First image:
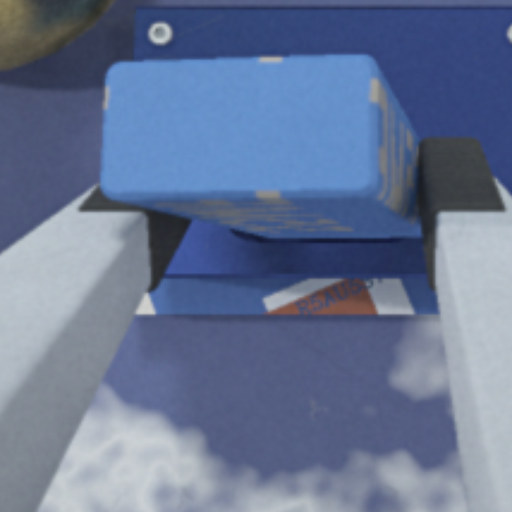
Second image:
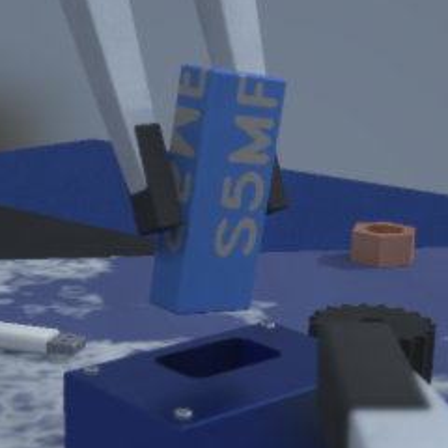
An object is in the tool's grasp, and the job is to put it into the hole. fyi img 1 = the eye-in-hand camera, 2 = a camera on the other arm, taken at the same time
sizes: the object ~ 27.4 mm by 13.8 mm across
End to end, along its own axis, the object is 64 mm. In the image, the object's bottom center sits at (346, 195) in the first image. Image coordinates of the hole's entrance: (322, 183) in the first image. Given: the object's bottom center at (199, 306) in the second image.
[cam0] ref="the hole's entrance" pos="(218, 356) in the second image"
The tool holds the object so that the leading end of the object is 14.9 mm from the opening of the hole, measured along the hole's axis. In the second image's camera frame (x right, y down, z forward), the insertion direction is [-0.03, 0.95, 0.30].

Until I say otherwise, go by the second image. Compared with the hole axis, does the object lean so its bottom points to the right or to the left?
Left
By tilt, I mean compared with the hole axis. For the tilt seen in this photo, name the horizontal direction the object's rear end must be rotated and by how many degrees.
Left, 7°
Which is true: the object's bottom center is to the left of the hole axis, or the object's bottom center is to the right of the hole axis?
Left
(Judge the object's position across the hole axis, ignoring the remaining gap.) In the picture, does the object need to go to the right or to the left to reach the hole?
It needs to go to the right.
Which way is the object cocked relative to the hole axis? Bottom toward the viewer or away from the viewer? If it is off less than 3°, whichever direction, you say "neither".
Toward
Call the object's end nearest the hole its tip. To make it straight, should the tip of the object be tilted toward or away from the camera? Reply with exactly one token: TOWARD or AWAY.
AWAY
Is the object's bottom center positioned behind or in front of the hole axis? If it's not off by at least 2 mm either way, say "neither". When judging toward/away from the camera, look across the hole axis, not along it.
neither
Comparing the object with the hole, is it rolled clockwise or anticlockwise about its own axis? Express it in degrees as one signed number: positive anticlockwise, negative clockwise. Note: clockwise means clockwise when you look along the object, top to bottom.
0
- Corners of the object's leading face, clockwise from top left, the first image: (268, 158), (426, 155), (427, 233), (267, 234)
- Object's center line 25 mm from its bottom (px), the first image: (316, 176)
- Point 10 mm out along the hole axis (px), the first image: (319, 178)
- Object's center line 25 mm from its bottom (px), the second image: (213, 217)
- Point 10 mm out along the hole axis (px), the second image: (219, 323)
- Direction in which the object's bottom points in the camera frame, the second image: [-0.15, 0.96, 0.23]
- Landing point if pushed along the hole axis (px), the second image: (198, 357)
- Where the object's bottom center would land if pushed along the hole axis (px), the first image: (348, 201)
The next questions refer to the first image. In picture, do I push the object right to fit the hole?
No
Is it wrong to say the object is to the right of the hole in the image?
No
